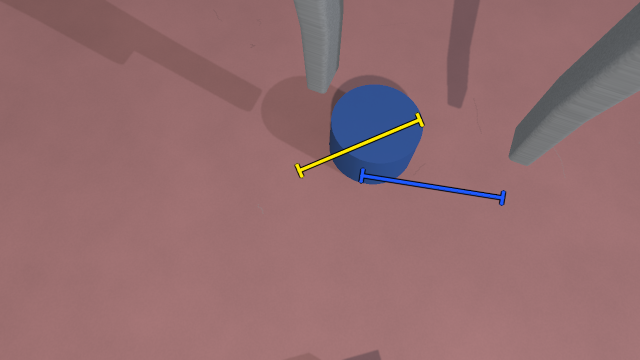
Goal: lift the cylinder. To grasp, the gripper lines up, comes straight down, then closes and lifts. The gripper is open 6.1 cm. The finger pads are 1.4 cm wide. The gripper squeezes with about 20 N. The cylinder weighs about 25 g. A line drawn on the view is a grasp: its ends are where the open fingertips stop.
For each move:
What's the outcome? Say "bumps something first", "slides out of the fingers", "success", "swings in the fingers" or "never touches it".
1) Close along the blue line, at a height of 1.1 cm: bumps something first
